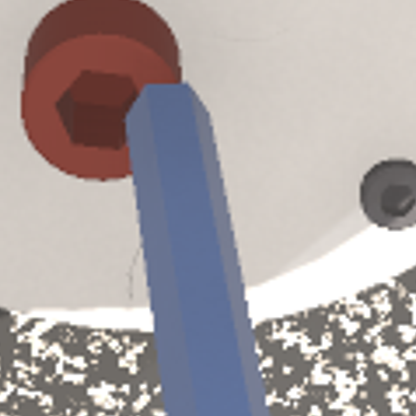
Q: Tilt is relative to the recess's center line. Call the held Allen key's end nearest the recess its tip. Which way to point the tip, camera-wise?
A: Away from the camera.
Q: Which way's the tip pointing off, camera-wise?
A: Toward the camera.
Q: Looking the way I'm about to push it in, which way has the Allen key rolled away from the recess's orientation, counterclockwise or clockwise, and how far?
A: Counterclockwise, 9°.
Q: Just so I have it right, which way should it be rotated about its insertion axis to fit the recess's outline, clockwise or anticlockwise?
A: Clockwise
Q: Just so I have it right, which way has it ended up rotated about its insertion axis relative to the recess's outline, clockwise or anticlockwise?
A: Anticlockwise
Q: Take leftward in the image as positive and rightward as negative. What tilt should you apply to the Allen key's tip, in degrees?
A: -4°
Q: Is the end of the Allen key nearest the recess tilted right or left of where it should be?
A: left
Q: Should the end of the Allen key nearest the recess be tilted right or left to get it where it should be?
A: right
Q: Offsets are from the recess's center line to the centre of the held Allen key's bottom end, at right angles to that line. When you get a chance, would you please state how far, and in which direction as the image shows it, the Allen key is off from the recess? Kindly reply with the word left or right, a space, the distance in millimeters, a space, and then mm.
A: right 5.5 mm
